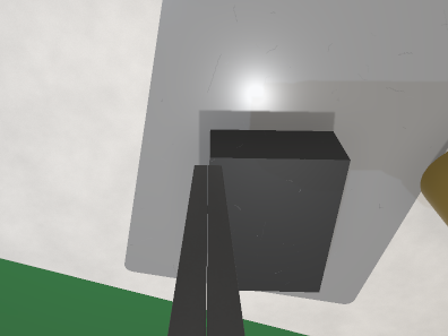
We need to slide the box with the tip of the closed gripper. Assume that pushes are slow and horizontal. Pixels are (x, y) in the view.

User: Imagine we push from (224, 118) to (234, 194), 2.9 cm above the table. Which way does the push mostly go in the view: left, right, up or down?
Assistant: down

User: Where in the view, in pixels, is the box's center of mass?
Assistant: (267, 214)

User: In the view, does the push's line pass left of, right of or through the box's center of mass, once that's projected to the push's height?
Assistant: Left of it

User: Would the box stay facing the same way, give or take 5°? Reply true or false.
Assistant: false
